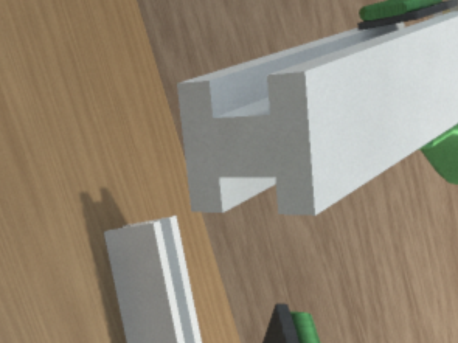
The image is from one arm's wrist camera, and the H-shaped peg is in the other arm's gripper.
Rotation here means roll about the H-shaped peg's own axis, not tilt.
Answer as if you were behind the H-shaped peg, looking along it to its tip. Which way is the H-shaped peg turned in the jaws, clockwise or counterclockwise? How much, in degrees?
3.8 degrees counterclockwise
